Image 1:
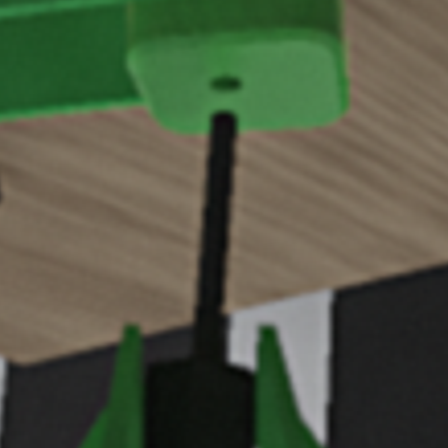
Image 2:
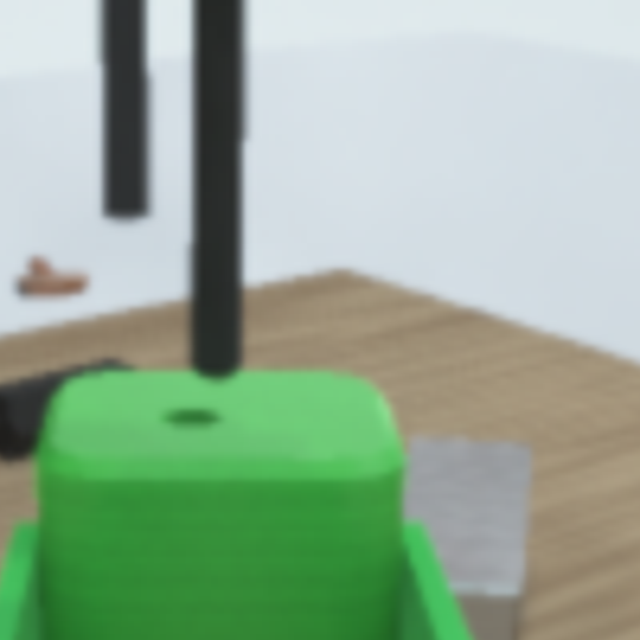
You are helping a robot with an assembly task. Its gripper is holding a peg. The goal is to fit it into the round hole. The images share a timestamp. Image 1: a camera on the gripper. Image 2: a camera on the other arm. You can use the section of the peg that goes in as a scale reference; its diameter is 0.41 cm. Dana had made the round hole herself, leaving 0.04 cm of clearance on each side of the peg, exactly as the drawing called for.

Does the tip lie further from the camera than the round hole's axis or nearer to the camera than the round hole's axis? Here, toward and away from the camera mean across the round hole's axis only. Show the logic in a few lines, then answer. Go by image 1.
Image 1: tip at [224, 113], round hole at [225, 84]
Image 2: tip at [215, 374], round hole at [191, 417]
Let g be the gap along the axis, d the offset away from image 1's camera, and s the offset to the right in image 1
s ≈ -0.2 mm
In image 1 it looks 4.2 mm out along the axis: 0.88 g + 0.48 d = 4.2
In image 2 it looks 1.9 mm across the axis (right is positive): 0.99 d + 0.15 s = 1.9
Solving: g = 3.7 mm, d = 1.9 mm
Answer: Further
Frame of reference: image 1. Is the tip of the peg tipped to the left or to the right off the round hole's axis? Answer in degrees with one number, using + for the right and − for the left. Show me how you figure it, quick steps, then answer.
Tip at [224, 113]
30 mm back along its center line: [208, 313]
If it were straight, that would be at [224, 313]
The difference has a component of 15.9 px to the left
At about 7.53 px/mm, that's 15.9 / 7.53 = 2.1 mm
Its rear end leans asin(2.1 / 30) = 4° that way, so its tip points to the right
Answer: 4
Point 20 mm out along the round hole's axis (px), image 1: [226, 213]
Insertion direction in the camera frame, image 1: [0.01, -0.97, 0.23]
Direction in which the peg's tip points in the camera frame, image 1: [0.08, -0.97, 0.21]
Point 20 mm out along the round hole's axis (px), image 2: [191, 170]
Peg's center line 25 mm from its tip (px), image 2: [218, 62]
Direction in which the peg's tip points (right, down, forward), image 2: [0.00, 0.90, 0.44]
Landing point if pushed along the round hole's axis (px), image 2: [215, 419]
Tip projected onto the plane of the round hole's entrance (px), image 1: [224, 90]
